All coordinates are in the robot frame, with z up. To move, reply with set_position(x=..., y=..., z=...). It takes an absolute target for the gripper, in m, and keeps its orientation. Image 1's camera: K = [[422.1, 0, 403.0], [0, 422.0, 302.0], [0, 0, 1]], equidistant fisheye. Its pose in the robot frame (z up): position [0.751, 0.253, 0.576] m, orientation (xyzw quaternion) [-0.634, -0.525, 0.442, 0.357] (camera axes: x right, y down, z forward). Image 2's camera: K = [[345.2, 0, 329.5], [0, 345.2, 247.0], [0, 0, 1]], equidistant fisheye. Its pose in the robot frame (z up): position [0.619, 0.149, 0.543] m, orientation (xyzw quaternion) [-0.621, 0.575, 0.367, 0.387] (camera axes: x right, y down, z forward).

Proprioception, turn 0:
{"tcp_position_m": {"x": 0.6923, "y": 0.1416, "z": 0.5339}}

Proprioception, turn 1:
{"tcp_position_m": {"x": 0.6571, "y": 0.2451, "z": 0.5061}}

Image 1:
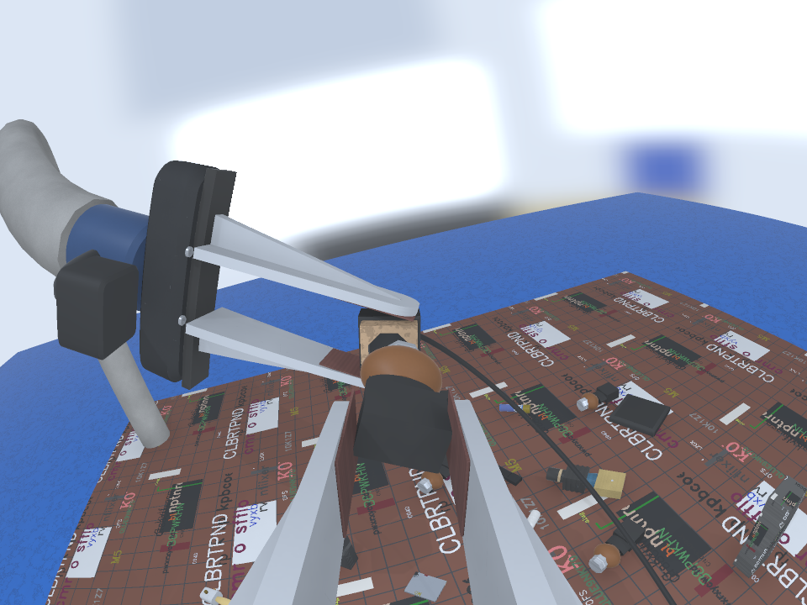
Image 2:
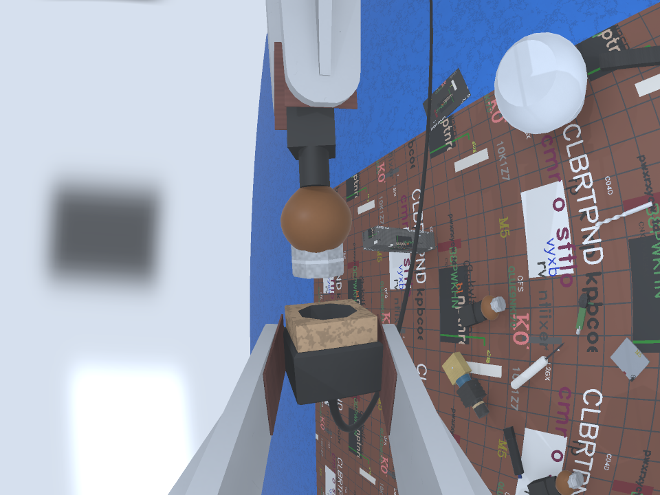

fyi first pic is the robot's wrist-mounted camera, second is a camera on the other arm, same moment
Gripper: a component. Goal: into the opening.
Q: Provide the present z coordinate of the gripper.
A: 0.5061 m
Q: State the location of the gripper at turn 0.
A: {"x": 0.6923, "y": 0.1416, "z": 0.5339}
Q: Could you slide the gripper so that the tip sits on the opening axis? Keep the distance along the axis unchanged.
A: set_position(x=0.6570, y=0.2402, z=0.5059)
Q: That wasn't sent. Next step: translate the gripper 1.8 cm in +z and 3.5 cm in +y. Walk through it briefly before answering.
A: Now at {"x": 0.6571, "y": 0.2451, "z": 0.5061}
Move by {"x": 0.0000, "y": 0.0350, "z": 0.0180}
x: 0.6571 + 0.0000 = 0.6571
y: 0.2451 + 0.0350 = 0.2801
z: 0.5061 + 0.0180 = 0.5241
So: set_position(x=0.6571, y=0.2801, z=0.5241)
